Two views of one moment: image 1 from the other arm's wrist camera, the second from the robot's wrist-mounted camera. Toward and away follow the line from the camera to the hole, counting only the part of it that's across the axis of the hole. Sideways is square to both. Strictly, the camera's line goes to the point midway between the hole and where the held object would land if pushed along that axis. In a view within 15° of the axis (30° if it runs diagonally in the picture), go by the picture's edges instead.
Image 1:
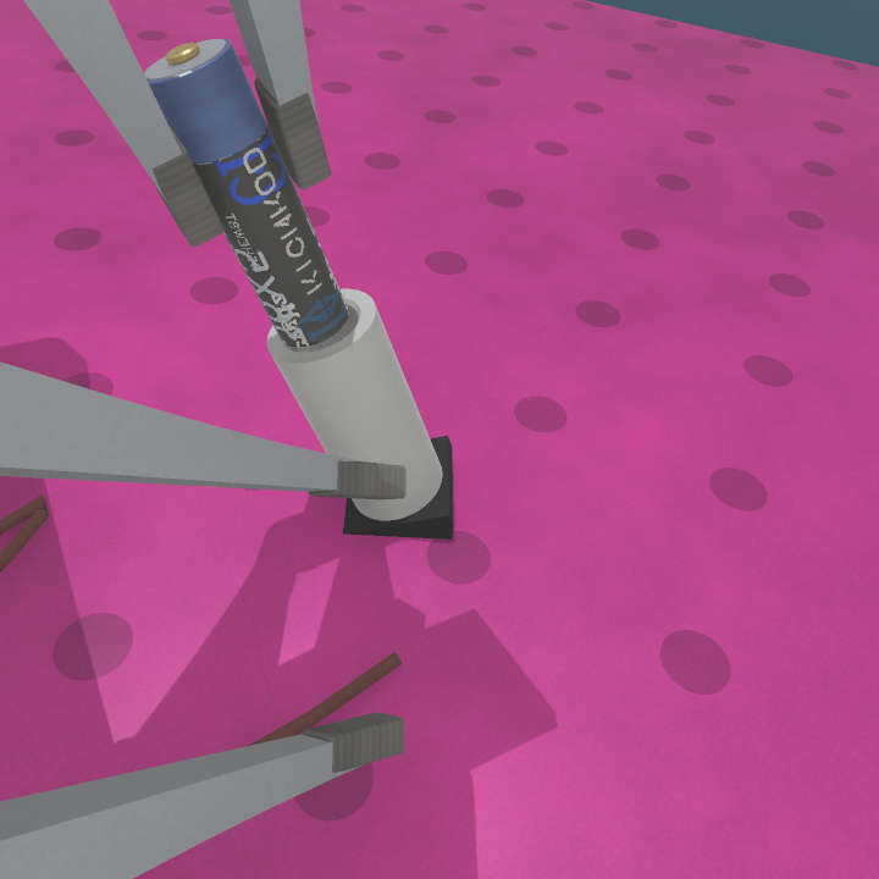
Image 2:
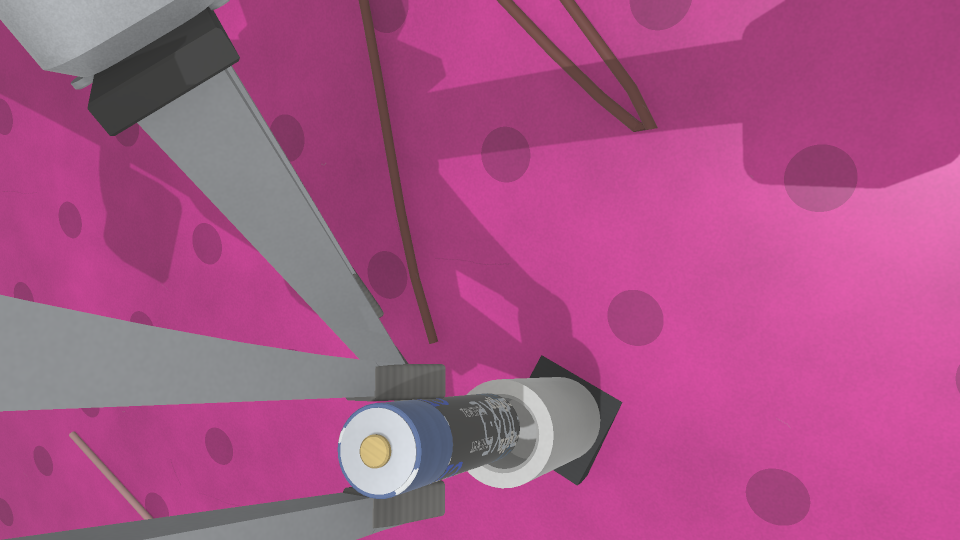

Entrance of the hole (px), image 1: (320, 324)
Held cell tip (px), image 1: (314, 324)
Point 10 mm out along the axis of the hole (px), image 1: (300, 282)
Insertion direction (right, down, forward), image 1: [0.27, 0.68, 0.69]
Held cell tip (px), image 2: (488, 427)
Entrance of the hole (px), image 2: (501, 433)
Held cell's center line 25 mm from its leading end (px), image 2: (442, 437)
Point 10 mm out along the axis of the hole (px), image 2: (485, 437)
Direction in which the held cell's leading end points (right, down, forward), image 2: [0.35, 0.12, 0.93]
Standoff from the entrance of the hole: 2.1 mm
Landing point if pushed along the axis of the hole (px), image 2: (491, 426)
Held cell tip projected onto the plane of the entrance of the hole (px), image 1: (319, 332)
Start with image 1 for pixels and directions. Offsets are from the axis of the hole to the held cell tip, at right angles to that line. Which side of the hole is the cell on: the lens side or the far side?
the lens side
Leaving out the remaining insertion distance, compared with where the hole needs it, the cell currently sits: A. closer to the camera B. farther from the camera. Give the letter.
A
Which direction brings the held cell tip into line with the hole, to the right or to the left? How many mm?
1.0 mm right
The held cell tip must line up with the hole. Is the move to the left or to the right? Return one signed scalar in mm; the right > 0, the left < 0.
1.0
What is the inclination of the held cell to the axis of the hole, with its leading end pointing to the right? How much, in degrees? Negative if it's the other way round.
0
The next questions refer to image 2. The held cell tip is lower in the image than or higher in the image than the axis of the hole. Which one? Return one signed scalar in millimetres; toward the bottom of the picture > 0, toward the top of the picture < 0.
-1.9
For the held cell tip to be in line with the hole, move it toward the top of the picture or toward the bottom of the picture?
Down
